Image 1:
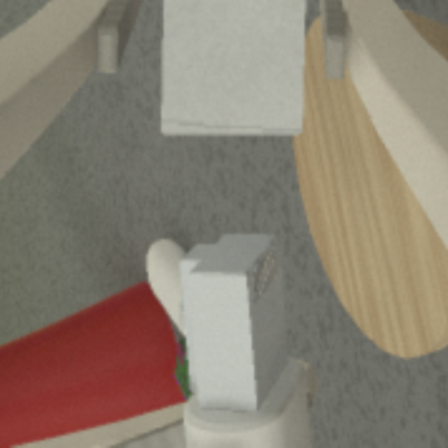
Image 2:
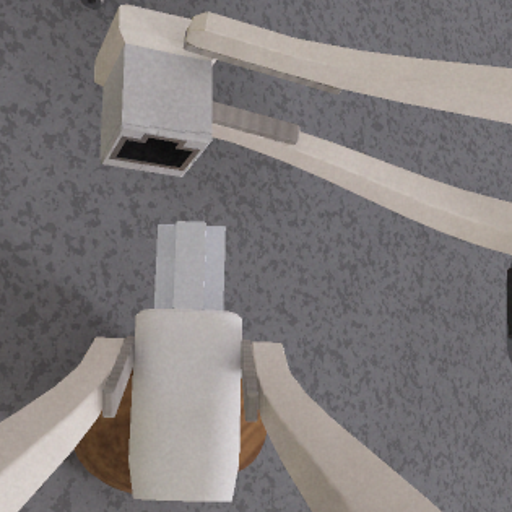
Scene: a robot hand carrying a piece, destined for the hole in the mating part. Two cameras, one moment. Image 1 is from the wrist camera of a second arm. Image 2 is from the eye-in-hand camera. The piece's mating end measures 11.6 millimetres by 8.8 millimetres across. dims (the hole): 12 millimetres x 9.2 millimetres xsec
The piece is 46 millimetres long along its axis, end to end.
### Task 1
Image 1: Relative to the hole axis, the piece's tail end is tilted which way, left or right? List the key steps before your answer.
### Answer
Tip at (234, 252)
20 mm back along its center line: (249, 429)
If it were straight, that would be at (230, 430)
The difference has a component of 18.6 px right
At about 9.05 px/mm, that's 18.6 / 9.05 = 2.1 mm
Its tail end leans asin(2.1 / 20) = 6° that way, so its tip points left
So: right

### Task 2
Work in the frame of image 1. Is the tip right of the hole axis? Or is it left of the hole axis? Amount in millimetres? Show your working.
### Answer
Tip at (234, 252), hole at (229, 116)
Gap along the axis ≈ 13.1 mm
Pushed straight in, it lands at (237, 134)
Its miss has a component of 7.6 px right
Scale that way ≈ 8.91 px/mm
Offset = 7.6 / 8.91 = 0.9 mm
So: 0.9 mm right

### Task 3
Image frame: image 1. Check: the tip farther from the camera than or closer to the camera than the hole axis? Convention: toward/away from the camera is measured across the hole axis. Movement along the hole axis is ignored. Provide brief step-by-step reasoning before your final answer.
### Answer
Image 1: tip at (234, 252), hole at (229, 116)
Image 2: tip at (192, 230), hole at (154, 154)
Let g be the gap along the axis, d the offset away from image 1's camera, and s the offset to the right in image 1
s ≈ 0.9 mm
In image 1 it looks 14.6 mm out along the axis: 0.97 g - 0.26 d = 14.6
In image 2 it looks 7.0 mm across the axis (right is positive): -0.97 d - 0.25 s = 7.0
Solving: g = 13.1 mm, d = -7.4 mm
So: closer

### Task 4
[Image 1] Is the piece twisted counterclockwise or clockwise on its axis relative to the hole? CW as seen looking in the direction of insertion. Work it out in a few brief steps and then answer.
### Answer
Across its tip, its midline runs from (197, 251) to (272, 253)
Matched to the hole, that would run from (194, 256) to (274, 248)
So it's rolled about 21° counterclockwise
So: counterclockwise

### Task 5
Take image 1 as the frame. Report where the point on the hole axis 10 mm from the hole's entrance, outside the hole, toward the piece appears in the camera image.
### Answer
(228, 202)

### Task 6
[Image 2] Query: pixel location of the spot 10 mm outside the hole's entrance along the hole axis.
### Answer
(152, 206)

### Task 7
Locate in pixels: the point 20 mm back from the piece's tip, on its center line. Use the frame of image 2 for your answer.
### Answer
(188, 343)

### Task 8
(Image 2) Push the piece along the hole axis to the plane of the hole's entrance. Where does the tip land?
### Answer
(192, 162)

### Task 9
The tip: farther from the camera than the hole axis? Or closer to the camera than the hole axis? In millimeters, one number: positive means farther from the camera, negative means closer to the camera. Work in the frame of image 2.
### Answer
2.9

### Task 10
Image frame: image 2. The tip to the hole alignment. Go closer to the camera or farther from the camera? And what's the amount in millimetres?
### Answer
2.9 mm closer
